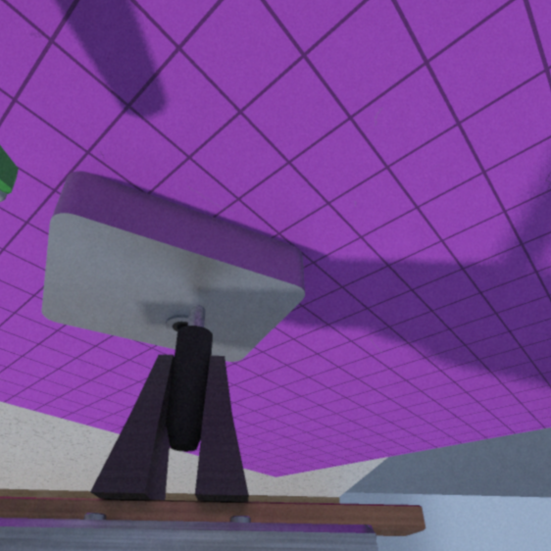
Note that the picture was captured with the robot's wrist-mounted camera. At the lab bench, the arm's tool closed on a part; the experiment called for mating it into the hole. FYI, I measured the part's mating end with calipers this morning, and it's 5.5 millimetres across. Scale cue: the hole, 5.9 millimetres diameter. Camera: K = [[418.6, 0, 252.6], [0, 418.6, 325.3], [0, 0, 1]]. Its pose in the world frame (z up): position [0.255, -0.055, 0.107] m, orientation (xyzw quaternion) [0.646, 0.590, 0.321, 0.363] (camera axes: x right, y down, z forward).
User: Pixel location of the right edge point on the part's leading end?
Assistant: (203, 308)
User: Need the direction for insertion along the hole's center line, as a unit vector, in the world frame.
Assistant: [0.00, 0.00, -1.00]
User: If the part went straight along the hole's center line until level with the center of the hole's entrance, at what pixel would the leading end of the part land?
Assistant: (198, 297)
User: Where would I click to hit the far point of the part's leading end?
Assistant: (197, 310)
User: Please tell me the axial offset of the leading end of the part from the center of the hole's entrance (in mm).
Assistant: 4.3
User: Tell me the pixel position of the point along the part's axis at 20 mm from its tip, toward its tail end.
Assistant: (192, 358)
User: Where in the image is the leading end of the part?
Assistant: (197, 307)
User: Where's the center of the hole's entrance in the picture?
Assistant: (183, 327)
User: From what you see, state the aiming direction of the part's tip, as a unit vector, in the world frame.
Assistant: [0.00, 0.00, -1.00]
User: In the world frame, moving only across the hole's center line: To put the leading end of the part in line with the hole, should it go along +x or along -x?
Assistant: +x
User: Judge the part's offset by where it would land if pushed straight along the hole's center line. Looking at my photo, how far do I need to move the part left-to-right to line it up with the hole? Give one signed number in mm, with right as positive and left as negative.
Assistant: -4.3 mm
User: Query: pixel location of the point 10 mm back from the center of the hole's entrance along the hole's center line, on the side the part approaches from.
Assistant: (181, 349)
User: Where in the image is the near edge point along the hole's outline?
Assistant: (184, 323)
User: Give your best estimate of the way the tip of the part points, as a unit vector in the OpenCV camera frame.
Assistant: [0.01, -0.85, 0.53]
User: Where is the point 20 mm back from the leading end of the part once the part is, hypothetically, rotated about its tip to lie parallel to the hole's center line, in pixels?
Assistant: (192, 358)
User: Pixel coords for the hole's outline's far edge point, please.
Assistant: (183, 331)
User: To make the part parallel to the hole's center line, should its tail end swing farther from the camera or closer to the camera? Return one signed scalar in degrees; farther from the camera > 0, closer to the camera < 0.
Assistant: 0
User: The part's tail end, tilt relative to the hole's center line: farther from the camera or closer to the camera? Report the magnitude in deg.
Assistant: 0°
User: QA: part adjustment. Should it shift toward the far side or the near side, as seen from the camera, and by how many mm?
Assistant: Far side, 21.3 mm
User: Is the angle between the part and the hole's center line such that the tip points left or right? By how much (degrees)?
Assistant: 0°
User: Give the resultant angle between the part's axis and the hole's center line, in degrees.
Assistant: 0
